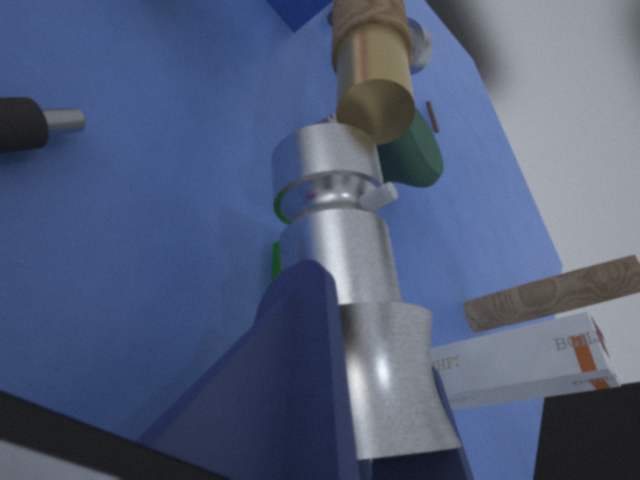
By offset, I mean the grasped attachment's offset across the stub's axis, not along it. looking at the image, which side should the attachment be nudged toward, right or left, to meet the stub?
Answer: right
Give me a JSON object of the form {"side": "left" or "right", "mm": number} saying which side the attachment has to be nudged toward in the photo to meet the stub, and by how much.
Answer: {"side": "right", "mm": 14}
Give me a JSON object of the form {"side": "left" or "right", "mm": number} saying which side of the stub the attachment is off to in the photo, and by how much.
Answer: {"side": "left", "mm": 14}
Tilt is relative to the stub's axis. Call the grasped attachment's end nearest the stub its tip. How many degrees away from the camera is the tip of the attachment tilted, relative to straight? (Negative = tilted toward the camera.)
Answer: -9°
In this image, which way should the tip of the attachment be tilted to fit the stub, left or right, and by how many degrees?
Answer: Right, 7 degrees
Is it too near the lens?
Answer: No
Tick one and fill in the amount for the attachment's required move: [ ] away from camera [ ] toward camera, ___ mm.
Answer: Toward camera, 11 mm
